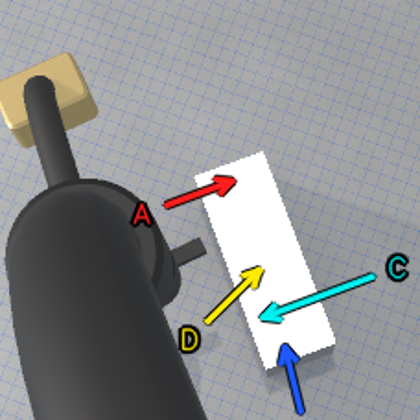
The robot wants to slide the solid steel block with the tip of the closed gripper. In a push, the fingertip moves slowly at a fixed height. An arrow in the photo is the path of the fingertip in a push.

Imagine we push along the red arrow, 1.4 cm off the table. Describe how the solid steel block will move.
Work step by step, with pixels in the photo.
The push goes from (166, 205) to (232, 181).
In the photo, it goes mostly right.
The center of mass is at (265, 266).
The push's line passes above the center of mass.
Pushing right, above the center of mass, turns it clockwise.
Answer: It slides, and turns clockwise by about 25° (seen from above).
